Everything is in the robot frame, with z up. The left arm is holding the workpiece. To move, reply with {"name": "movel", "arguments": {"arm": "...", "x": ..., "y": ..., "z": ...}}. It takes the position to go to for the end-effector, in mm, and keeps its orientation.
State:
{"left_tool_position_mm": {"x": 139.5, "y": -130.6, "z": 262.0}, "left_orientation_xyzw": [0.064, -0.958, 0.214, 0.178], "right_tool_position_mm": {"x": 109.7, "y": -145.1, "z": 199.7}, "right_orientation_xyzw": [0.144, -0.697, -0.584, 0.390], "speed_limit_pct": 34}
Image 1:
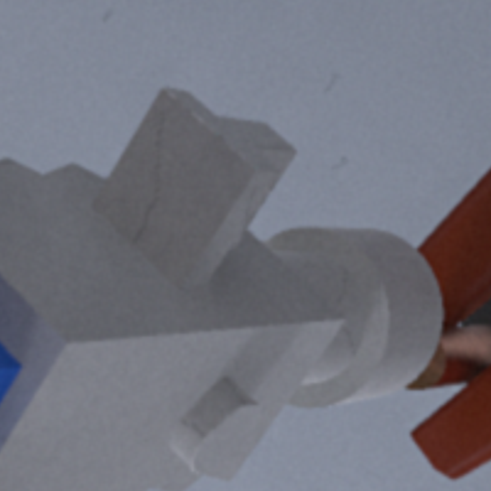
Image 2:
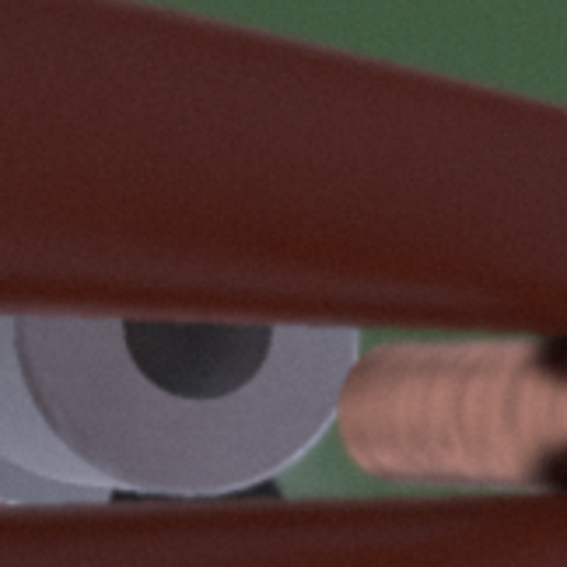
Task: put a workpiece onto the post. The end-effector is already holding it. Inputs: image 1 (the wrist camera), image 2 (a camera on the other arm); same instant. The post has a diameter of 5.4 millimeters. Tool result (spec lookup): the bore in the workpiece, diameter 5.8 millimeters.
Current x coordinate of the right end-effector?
109.7 mm
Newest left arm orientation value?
[0.064, -0.958, 0.214, 0.178]
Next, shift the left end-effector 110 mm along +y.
{"name": "movel", "arguments": {"arm": "left", "x": 139.5, "y": -20.6, "z": 262.0}}
